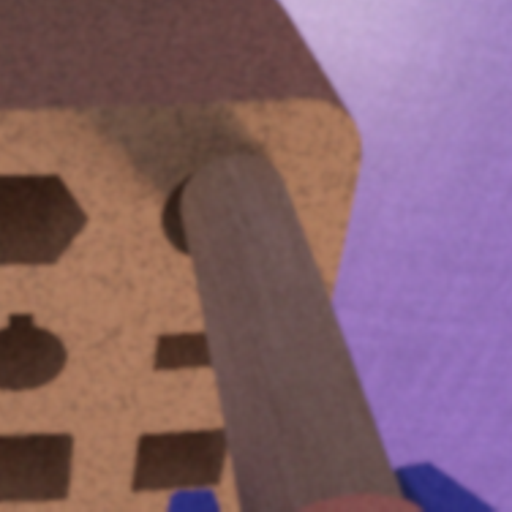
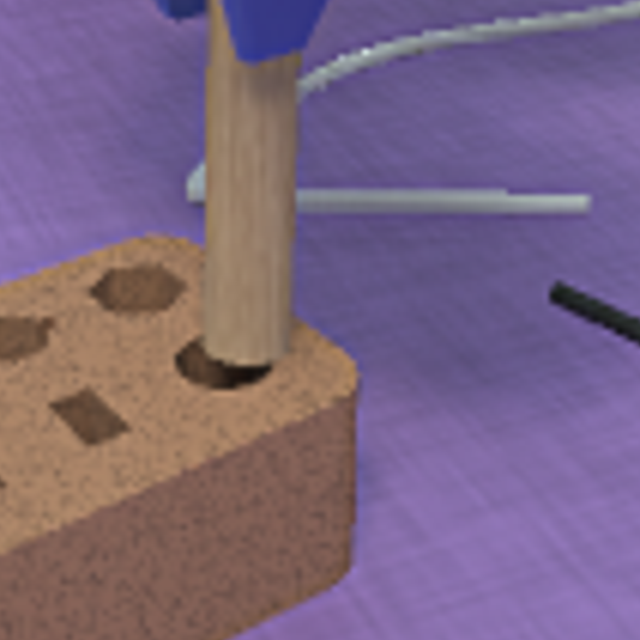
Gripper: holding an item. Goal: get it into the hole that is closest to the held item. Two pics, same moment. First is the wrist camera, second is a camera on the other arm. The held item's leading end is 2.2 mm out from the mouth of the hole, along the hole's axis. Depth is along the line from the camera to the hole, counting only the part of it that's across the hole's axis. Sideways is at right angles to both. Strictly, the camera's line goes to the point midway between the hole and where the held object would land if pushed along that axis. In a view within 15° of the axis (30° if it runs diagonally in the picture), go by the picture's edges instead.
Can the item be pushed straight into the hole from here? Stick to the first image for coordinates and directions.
Not yet. Tilt the item's tail end 2 degrees to the right and 7 degrees further from the camera, pivoting on its tip. Move the item 2 mm to the left and 3 mm further from the camera. Then slide it straight in.
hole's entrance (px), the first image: (220, 213)
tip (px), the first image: (234, 201)
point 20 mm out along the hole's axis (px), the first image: (254, 311)
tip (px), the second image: (246, 344)
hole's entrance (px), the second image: (225, 360)
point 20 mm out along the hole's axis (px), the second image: (223, 250)
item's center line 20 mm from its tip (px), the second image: (249, 227)
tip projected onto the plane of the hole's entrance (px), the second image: (246, 356)
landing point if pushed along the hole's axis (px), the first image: (230, 191)
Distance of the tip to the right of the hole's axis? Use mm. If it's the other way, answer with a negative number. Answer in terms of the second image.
3
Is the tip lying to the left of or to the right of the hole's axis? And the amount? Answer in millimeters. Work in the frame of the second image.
right, 3 mm
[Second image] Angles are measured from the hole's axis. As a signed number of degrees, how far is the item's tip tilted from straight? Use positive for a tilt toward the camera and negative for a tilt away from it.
+7°
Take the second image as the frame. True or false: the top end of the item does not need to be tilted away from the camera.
True
